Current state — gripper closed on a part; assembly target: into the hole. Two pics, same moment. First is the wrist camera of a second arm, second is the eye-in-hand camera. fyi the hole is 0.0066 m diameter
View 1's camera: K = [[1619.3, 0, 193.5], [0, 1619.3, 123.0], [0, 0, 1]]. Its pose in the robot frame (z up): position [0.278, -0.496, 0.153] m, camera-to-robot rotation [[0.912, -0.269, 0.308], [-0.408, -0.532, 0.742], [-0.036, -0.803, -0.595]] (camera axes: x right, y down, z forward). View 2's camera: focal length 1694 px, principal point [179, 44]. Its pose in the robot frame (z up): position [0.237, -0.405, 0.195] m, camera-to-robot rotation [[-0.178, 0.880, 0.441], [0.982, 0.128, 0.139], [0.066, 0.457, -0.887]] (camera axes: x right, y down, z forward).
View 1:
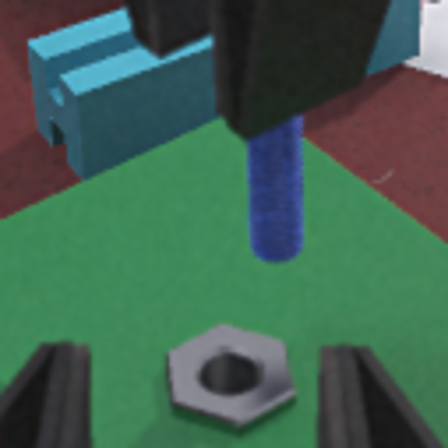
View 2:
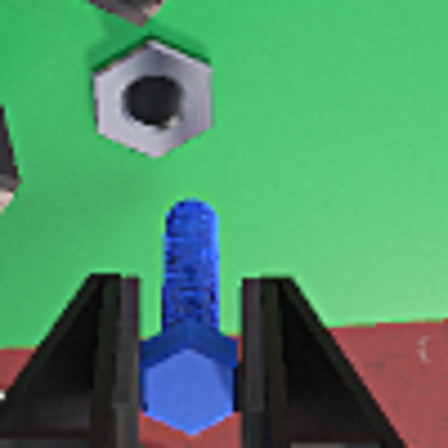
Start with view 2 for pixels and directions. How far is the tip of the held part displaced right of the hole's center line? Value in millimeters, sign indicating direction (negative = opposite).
2.6

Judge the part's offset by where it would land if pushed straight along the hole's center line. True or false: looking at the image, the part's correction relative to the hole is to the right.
False

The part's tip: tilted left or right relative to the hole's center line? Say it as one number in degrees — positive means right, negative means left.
4.0

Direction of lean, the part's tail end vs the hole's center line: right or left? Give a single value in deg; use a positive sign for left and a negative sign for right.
4.0

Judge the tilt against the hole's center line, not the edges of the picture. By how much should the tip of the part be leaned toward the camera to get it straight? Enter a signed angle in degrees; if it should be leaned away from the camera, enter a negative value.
4.6°

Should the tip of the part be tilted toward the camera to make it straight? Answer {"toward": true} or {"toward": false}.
{"toward": true}

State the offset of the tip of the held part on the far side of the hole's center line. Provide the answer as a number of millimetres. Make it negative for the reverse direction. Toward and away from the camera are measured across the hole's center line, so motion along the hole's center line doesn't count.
9.5

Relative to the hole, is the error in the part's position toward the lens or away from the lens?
Away from the lens
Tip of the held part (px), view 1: [276, 245]
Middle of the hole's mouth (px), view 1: [229, 370]
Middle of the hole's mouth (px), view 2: [153, 103]
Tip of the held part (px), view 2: [191, 221]
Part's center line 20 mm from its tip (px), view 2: [190, 318]
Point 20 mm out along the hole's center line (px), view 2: [163, 196]
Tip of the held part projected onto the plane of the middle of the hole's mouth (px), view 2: [184, 170]
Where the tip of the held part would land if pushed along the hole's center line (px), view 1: [277, 317]

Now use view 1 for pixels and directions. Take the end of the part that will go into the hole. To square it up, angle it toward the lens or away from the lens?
Toward the lens

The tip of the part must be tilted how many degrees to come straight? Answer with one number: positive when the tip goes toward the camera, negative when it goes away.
+6.1°
